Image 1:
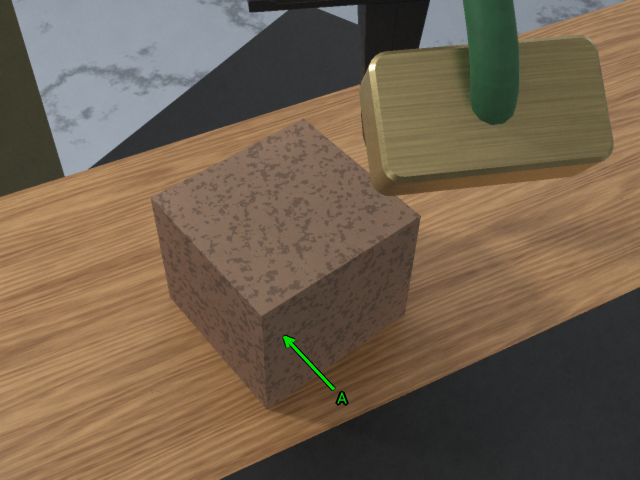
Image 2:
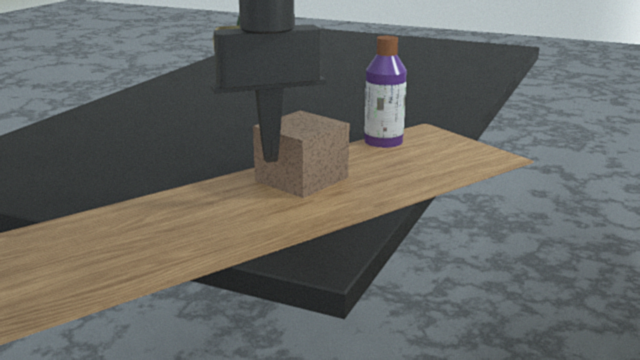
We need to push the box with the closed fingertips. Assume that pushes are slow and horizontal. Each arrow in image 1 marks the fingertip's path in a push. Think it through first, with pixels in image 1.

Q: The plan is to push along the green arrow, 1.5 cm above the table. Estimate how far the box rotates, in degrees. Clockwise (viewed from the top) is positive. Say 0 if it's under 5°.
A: Center of mass: (285, 259)
Path: (333, 388) to (285, 337)
Looking along the push, its line passes 1.8 cm left of the center of mass.
Pushing on the left turns it clockwise.
Answer: 18
